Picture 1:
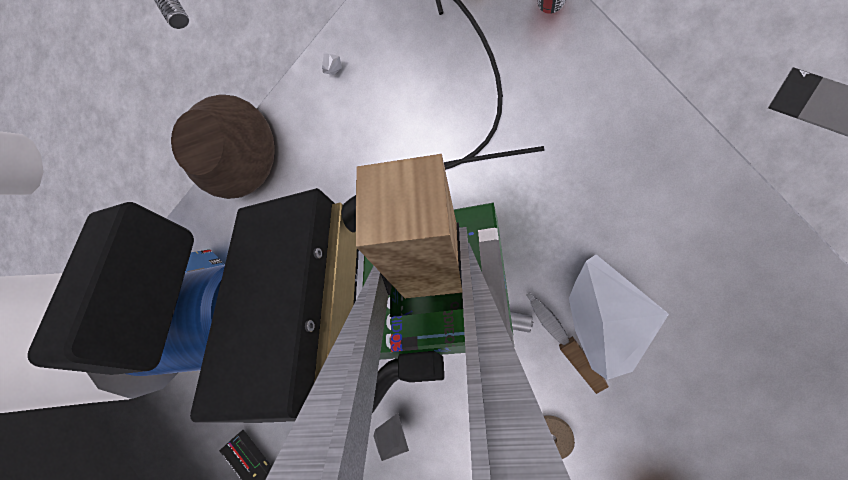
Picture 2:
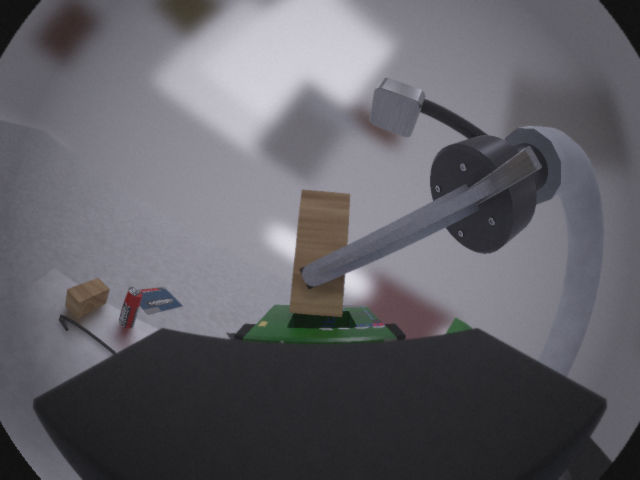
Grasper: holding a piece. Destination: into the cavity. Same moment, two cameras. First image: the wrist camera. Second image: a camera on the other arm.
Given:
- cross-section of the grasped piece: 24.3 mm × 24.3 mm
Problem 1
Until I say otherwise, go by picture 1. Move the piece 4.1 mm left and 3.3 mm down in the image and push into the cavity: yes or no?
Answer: No. Tilt the piece's tail end 7° left and 5° up in the image, pivoting on its tip. Then make that move, and guide it straight in.
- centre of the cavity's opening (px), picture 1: x=424, y=277
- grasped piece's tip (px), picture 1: x=432, y=266
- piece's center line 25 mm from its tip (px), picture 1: x=422, y=244
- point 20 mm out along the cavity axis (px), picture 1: x=409, y=258
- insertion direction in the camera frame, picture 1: [0.28, 0.43, 0.86]
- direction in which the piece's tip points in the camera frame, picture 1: [0.17, 0.37, 0.92]
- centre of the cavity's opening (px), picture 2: x=321, y=318
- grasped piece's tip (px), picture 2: x=315, y=311
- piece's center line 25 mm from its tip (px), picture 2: x=319, y=263
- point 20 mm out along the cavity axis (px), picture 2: x=321, y=278
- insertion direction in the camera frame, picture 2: [0.00, 1.00, -0.07]
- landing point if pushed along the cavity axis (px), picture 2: x=315, y=316
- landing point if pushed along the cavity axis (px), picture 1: x=434, y=268
